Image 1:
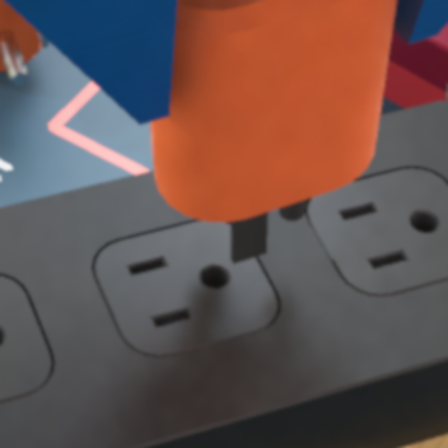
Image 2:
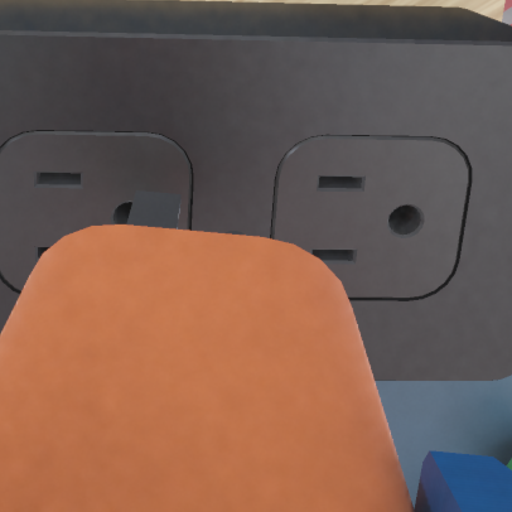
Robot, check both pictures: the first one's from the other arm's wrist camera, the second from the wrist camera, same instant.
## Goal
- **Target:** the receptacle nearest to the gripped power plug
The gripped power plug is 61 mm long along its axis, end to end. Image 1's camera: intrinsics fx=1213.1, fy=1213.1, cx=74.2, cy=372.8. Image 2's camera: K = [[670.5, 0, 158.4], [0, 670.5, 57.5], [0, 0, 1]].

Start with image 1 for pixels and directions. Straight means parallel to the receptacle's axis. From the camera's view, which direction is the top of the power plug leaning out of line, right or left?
Left

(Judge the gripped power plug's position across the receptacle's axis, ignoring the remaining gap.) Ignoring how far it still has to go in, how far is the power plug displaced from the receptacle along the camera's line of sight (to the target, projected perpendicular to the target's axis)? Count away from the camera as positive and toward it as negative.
+9.1 mm

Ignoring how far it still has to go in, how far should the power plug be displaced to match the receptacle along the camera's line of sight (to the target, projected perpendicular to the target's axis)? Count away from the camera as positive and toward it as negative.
-9.1 mm

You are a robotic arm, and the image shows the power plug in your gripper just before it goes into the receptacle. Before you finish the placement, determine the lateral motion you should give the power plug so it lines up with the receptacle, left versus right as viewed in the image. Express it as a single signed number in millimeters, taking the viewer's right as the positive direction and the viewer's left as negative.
-11.8 mm

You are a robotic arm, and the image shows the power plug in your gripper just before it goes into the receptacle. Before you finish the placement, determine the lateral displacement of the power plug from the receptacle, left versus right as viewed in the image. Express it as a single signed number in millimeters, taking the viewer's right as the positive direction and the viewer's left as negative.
+11.8 mm

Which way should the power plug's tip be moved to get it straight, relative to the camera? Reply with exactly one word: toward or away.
toward

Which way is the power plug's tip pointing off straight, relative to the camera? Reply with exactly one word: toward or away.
away

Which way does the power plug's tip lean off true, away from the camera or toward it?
Away
